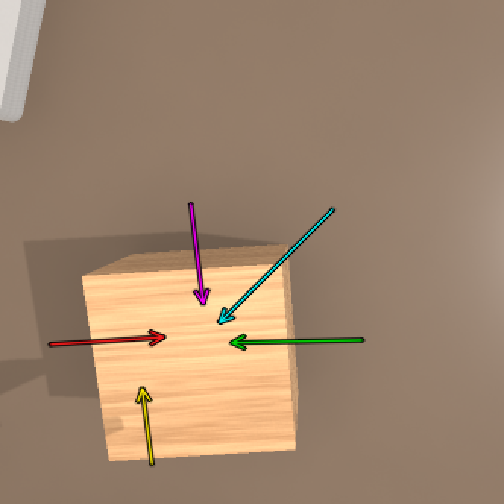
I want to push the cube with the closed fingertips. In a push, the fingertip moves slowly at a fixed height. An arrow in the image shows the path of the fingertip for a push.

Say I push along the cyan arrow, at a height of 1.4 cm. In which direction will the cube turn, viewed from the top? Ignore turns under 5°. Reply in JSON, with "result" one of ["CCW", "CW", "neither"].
{"result": "CCW"}
